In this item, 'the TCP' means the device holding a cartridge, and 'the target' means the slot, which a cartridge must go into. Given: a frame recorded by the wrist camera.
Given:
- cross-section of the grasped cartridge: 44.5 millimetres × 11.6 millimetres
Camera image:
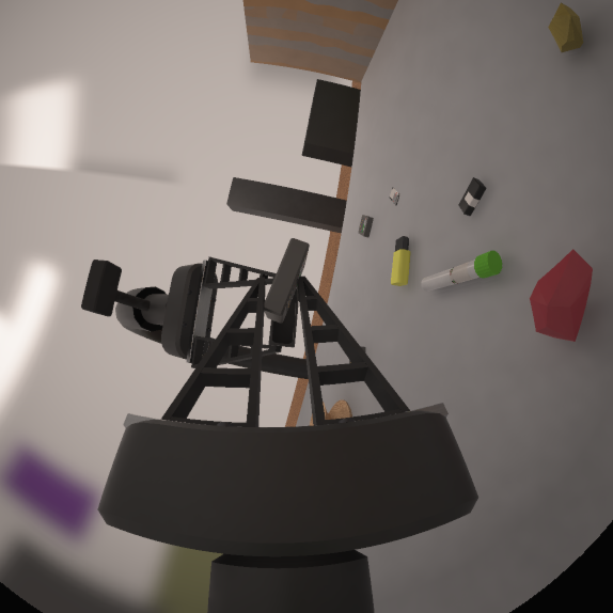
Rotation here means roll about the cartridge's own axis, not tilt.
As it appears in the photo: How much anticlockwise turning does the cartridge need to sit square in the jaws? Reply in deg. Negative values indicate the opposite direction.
23
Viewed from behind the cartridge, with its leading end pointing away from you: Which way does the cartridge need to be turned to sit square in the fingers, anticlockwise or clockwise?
anticlockwise
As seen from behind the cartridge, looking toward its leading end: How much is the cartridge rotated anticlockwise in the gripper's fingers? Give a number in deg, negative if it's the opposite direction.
-23
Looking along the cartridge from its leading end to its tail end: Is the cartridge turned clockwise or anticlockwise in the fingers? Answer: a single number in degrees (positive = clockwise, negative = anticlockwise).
-23
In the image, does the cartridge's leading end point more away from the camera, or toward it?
away
